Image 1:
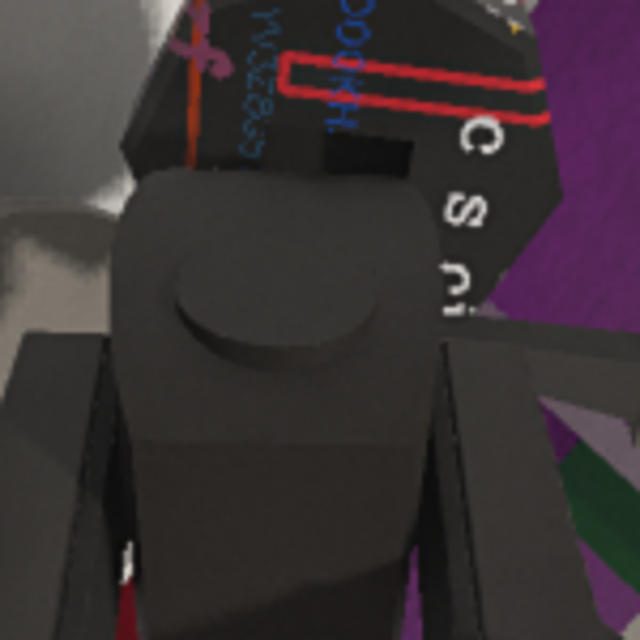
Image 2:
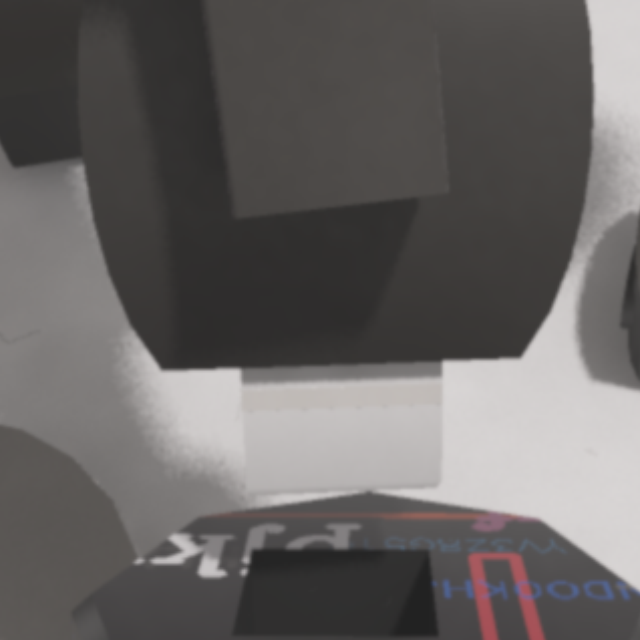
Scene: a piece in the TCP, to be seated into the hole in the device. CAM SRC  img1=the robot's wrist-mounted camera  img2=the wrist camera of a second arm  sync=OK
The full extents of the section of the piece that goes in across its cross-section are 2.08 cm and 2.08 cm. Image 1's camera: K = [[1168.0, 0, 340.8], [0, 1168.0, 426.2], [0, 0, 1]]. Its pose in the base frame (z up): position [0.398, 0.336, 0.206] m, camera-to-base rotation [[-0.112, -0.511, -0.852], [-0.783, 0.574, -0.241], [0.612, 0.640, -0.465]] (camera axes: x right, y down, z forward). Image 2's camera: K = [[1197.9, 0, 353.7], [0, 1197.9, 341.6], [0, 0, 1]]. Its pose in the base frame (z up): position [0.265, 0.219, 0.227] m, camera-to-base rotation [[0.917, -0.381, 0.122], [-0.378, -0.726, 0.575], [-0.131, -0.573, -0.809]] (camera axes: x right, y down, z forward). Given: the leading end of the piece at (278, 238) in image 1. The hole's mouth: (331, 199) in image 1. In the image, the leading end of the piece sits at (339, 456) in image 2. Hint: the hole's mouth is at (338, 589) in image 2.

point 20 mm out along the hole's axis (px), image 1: (329, 271)
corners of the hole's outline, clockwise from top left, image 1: (265, 123), (414, 141), (391, 268), (253, 253)
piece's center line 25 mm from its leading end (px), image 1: (276, 345)
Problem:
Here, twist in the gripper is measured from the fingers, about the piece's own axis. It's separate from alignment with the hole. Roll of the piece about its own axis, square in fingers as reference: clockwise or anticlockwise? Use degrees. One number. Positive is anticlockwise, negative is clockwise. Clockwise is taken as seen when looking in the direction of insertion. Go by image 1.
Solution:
0
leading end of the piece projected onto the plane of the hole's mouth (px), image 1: (282, 193)
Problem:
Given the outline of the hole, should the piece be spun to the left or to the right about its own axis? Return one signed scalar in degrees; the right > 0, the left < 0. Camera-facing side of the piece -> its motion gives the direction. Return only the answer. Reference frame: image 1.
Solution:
4
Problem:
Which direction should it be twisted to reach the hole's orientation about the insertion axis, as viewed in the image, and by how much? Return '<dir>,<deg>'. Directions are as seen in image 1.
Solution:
clockwise,4
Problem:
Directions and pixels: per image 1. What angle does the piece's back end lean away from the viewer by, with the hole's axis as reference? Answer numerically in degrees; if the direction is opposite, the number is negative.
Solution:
1
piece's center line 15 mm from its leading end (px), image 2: (336, 330)
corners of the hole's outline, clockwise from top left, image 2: (251, 548), (429, 549), (439, 636), (231, 635)
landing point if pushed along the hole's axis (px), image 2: (340, 561)
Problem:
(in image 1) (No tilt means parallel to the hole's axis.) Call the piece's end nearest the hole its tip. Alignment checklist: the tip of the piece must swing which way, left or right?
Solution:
right
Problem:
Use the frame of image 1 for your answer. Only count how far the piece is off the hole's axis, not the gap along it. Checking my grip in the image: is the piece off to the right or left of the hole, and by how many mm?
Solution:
Left, 7 mm
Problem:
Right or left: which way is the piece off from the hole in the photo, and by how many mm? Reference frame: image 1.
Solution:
Left, 7 mm
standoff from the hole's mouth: 13 mm
